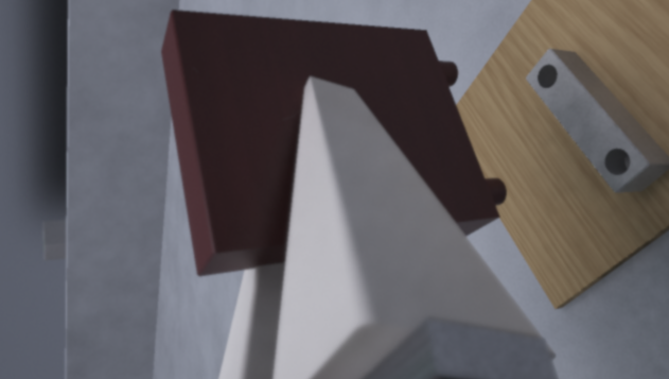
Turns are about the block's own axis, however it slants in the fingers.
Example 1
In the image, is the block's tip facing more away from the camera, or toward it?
Away
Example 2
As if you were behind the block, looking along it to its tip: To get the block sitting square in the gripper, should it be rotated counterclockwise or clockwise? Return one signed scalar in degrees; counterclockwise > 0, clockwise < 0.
14
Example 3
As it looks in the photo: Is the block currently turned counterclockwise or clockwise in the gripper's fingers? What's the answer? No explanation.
Clockwise
